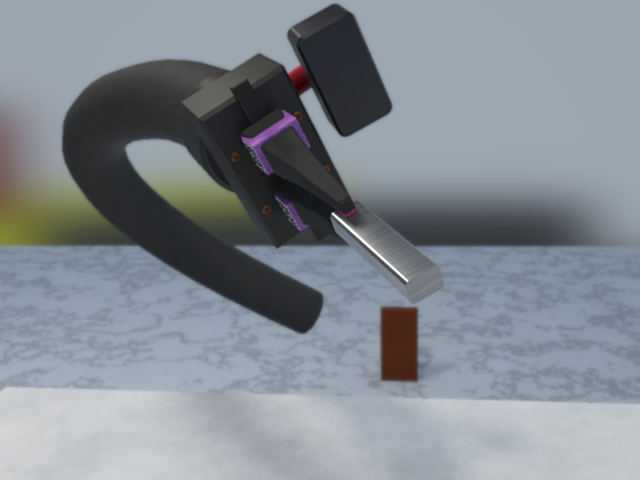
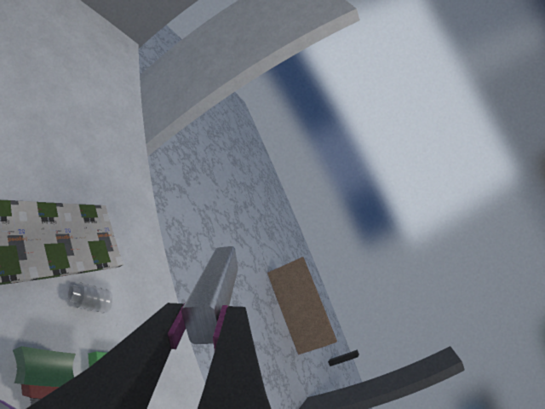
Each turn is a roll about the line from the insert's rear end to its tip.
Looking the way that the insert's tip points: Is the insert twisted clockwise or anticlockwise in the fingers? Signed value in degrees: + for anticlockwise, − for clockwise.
+7
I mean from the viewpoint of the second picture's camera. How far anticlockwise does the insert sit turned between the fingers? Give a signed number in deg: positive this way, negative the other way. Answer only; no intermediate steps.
+7
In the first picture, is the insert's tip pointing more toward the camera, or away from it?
toward
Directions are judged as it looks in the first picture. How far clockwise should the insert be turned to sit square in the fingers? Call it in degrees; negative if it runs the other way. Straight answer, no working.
-7
